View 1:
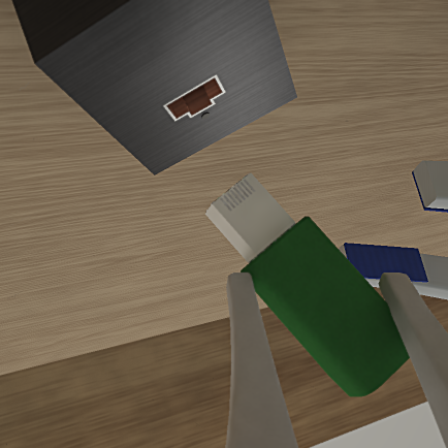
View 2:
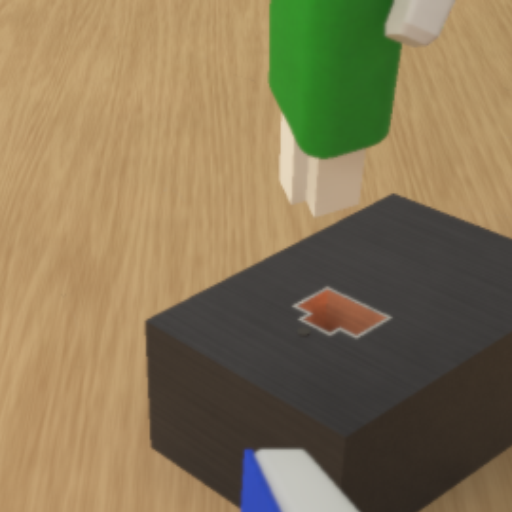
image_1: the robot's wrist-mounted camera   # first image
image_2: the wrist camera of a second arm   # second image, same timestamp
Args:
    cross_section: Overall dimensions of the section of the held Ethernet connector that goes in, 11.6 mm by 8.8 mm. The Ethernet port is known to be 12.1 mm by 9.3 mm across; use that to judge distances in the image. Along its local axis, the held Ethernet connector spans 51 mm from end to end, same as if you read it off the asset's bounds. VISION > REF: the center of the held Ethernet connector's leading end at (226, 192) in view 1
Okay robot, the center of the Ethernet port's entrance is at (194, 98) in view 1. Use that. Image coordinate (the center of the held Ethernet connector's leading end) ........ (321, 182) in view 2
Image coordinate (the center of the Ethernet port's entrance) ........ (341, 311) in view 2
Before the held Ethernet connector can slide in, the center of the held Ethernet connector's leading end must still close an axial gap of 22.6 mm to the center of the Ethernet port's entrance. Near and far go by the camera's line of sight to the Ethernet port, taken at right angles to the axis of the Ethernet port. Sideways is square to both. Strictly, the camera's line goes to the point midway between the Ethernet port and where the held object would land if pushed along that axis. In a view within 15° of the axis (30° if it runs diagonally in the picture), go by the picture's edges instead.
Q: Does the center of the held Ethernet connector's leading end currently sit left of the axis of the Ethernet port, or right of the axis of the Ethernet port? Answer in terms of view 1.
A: Left

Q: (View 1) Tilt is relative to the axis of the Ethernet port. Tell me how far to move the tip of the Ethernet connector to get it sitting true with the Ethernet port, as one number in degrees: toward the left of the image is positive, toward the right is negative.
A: -17°

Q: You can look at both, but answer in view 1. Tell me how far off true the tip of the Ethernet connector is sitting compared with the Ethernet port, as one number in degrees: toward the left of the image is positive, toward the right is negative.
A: 17°

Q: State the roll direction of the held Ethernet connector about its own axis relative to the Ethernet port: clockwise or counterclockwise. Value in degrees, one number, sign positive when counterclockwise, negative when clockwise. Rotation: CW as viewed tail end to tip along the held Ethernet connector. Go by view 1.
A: -26

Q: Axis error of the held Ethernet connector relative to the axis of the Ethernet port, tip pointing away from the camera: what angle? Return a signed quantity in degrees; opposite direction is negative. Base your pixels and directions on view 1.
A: -16

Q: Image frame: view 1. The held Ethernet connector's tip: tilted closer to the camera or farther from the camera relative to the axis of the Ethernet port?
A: Closer

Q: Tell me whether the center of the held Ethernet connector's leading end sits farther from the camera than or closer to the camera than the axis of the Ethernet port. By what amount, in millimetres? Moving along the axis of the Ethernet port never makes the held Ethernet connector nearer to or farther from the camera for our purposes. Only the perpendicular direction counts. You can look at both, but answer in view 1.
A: Farther, 4.0 mm

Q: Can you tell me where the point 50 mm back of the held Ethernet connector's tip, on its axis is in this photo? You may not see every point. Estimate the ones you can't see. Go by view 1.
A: (382, 367)

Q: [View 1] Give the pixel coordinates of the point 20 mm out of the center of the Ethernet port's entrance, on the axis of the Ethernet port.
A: (228, 172)

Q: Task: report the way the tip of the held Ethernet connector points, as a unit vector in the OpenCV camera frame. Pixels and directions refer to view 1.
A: [-0.64, -0.76, 0.11]

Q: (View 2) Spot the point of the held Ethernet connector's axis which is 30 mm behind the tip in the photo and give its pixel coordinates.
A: (334, 16)

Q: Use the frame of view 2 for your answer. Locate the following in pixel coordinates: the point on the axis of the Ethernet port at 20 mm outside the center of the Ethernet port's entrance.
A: (351, 195)

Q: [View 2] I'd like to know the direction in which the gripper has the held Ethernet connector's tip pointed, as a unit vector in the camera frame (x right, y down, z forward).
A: [0.15, 0.46, 0.87]

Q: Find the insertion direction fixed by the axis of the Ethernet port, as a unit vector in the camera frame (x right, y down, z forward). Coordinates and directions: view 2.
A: [0.09, 0.77, 0.63]

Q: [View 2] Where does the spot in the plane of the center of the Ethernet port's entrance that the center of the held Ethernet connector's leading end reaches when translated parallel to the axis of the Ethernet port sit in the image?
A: (313, 315)

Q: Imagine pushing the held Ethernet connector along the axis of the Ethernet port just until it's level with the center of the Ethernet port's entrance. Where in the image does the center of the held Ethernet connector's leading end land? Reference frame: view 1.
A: (190, 111)
